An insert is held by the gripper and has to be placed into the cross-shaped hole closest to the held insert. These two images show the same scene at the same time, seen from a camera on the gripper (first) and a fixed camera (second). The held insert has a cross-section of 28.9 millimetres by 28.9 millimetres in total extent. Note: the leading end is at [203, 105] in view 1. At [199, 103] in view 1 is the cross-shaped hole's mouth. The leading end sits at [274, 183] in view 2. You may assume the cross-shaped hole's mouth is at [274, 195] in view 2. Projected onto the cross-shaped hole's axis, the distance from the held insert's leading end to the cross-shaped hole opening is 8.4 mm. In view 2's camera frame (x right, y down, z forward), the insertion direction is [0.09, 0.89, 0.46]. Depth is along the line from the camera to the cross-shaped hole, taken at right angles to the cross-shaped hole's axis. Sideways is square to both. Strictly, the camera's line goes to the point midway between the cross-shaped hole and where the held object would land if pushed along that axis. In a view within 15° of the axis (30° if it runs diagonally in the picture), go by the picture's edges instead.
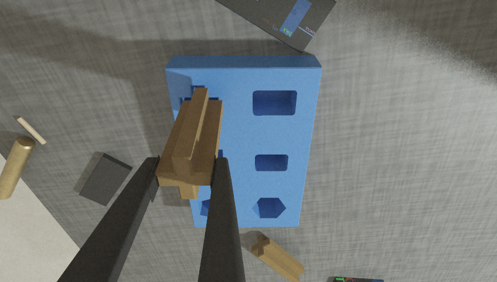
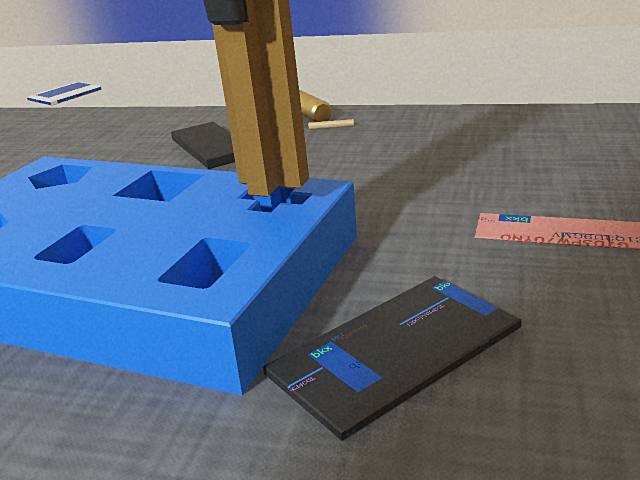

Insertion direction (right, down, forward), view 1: [0.00, -0.57, 0.82]
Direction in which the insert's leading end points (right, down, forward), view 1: [-0.02, -0.58, 0.82]
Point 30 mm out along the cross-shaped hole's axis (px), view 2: [266, 130]
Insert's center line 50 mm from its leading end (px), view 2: [257, 65]
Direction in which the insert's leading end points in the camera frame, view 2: [0.10, 0.88, 0.47]
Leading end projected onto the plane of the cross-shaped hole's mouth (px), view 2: [276, 201]
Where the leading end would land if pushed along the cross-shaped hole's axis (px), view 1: [205, 100]
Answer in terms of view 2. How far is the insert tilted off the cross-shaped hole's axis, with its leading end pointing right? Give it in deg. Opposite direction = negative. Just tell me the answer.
1
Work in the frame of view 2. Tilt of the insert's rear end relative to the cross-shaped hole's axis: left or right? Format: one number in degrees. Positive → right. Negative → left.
-1
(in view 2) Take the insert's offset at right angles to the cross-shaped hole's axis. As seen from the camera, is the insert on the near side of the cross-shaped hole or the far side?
near
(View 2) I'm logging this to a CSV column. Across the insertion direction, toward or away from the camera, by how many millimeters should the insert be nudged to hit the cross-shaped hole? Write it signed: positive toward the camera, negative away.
-5.8
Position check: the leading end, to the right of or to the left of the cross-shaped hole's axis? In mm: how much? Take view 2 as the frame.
Right, 0.5 mm
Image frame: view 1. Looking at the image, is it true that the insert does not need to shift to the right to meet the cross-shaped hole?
Yes
